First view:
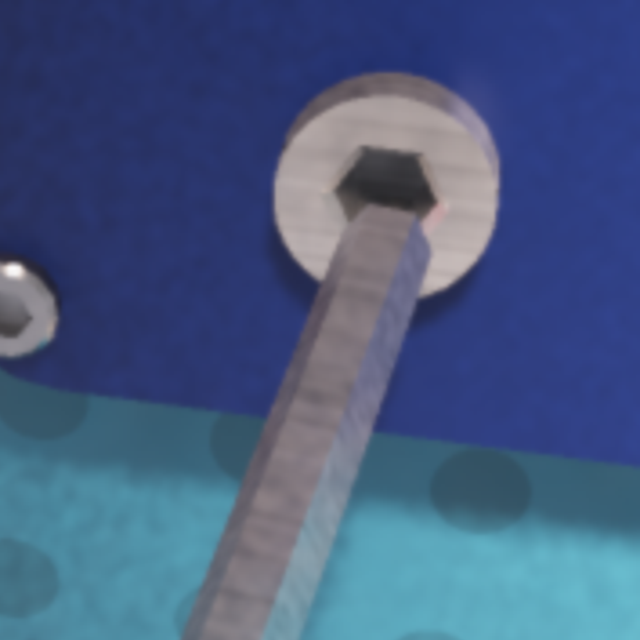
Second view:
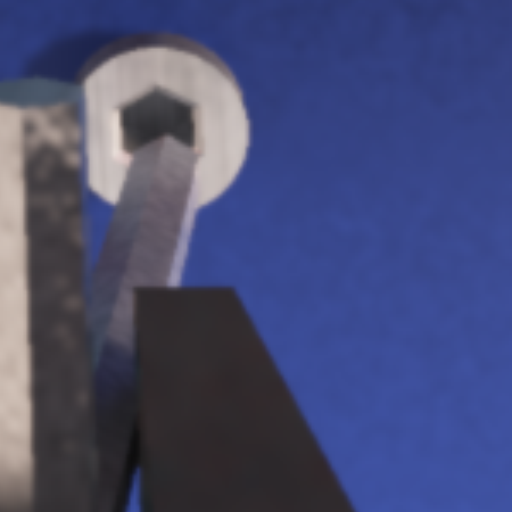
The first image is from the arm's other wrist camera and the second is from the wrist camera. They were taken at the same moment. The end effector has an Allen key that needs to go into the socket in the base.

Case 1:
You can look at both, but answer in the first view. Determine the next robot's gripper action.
Tilt the Allen key's tail end 7° to the right and 8° nearer to the camera, pivoting on its tip. Shift the Allen key 0.5 mm to the left. Then slide it straight in.
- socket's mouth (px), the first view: [384, 201]
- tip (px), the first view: [388, 239]
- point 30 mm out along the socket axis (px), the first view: [334, 508]
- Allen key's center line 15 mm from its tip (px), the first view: [322, 416]
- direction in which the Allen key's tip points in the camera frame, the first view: [0.26, -0.67, 0.70]
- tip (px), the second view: [167, 169]
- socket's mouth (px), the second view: [157, 132]
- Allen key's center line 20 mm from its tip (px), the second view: [138, 274]
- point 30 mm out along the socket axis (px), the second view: [189, 350]
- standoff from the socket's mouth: 4.9 mm
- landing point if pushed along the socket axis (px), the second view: [162, 139]
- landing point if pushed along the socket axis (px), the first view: [395, 197]
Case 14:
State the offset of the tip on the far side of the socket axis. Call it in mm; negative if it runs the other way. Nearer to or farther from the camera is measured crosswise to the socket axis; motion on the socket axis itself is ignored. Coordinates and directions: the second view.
0.5
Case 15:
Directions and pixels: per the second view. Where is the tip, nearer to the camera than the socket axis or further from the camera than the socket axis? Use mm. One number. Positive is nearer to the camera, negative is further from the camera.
-0.5
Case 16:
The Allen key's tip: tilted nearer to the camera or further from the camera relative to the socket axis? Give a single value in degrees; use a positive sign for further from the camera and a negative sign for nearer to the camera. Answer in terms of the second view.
8
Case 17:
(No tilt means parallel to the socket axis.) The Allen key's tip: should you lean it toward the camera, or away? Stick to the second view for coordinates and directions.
toward
